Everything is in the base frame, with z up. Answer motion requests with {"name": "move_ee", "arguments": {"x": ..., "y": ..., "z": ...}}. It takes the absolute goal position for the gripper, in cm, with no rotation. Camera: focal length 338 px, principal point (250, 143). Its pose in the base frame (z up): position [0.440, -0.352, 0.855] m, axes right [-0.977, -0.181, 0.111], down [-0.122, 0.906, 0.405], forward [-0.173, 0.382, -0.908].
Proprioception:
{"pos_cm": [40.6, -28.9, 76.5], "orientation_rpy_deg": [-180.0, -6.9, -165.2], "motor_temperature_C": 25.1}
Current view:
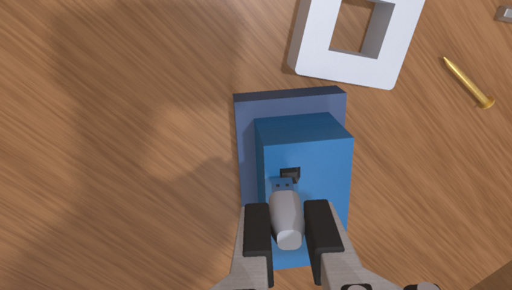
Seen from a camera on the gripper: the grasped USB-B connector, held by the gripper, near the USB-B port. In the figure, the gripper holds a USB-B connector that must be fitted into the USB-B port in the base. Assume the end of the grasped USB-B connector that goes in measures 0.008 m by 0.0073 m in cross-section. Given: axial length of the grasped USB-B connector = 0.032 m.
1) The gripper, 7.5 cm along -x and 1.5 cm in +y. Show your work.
Now at [40.6, -28.9, 76.5]
Move by [-7.5, 1.5, 0.0]
x: 40.6 - 7.5 = 33.1
y: -28.9 + 1.5 = -27.4
z: 76.5 + 0.0 = 76.5
So: {"name": "move_ee", "arguments": {"x": 33.1, "y": -27.4, "z": 76.5}}
